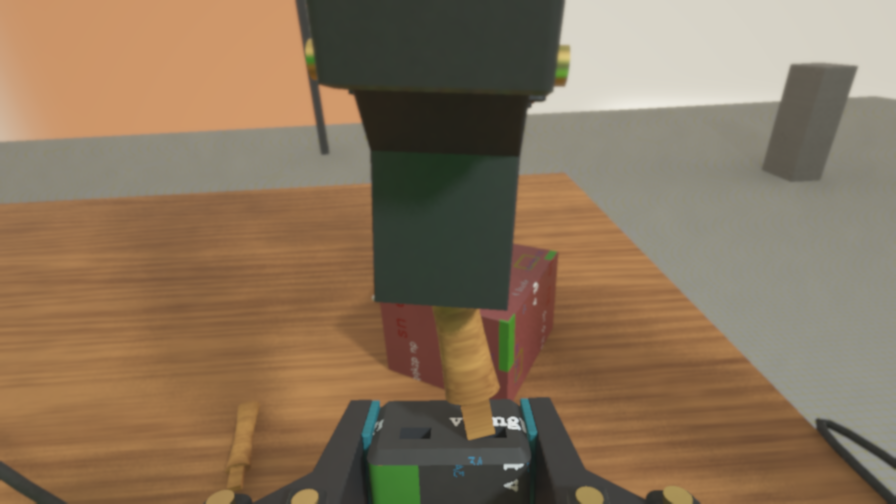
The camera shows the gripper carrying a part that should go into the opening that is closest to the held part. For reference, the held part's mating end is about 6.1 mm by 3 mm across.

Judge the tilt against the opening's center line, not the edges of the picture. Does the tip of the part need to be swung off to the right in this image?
No.
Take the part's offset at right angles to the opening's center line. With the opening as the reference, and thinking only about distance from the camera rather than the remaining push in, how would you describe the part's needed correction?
Further from the camera
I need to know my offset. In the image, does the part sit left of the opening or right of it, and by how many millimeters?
Left of it, 2.3 mm
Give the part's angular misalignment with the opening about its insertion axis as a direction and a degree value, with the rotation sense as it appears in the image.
anticlockwise 9 deg
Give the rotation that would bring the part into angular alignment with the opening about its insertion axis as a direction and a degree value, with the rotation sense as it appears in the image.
clockwise 9 deg
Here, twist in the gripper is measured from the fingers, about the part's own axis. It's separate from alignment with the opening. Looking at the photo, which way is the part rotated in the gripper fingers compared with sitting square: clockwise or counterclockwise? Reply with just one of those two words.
counterclockwise
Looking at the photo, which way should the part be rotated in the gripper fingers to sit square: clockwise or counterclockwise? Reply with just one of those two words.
clockwise
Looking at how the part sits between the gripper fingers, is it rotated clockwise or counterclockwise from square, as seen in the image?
Counterclockwise
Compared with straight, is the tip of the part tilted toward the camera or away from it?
The tip is tilted 4° away from the camera.
